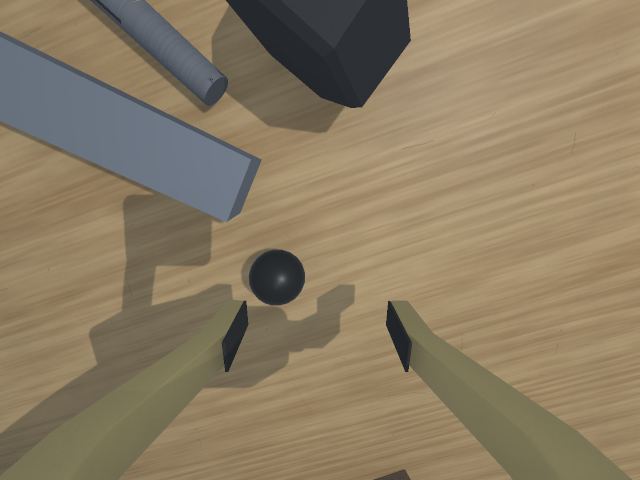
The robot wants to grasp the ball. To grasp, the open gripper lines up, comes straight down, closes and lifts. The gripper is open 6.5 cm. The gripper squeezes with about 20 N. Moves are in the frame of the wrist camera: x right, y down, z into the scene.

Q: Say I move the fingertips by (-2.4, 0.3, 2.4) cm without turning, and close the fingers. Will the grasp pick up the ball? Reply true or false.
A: false
